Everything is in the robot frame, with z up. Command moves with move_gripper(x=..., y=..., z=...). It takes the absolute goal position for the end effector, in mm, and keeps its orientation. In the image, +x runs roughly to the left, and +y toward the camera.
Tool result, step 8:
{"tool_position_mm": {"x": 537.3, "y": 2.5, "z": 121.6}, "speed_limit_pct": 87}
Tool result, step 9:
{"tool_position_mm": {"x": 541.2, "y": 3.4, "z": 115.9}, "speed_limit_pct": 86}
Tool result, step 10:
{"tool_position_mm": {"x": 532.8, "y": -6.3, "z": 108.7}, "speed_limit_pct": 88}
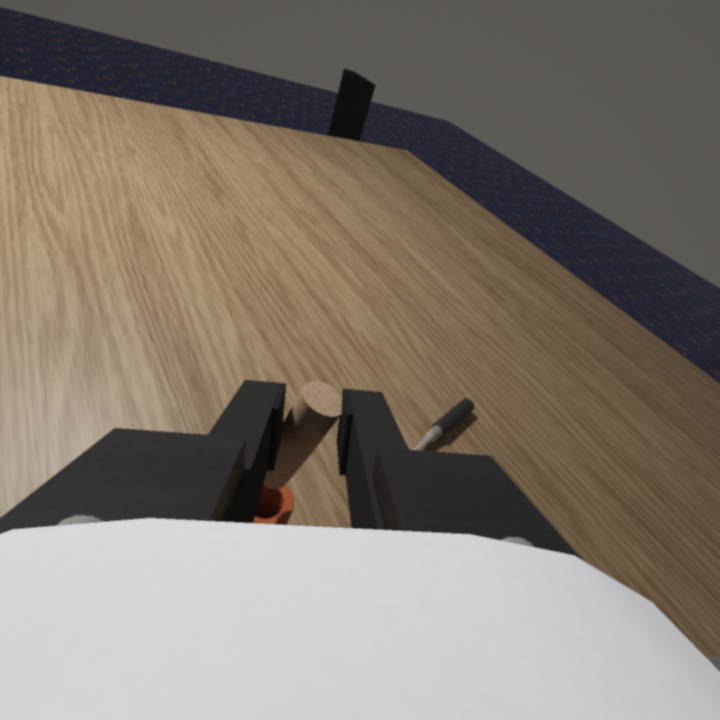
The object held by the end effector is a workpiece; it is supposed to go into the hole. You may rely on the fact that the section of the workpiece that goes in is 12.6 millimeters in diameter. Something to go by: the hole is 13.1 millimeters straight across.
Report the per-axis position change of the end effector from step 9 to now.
{"x": -8.4, "y": -9.7, "z": -7.2}
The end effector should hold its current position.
move_gripper(x=532.8, y=-6.3, z=108.7)
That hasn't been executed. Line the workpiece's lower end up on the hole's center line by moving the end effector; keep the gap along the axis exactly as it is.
move_gripper(x=532.7, y=-4.7, z=108.7)
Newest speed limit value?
88%
